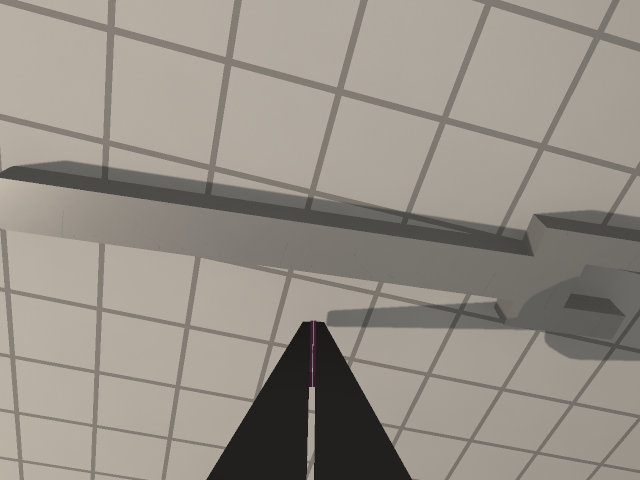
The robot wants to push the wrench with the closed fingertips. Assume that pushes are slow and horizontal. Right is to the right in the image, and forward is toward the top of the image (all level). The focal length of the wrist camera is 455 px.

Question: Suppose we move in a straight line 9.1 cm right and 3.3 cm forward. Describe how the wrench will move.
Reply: It slides, and turns counterclockwise by about 10° (seen from above).
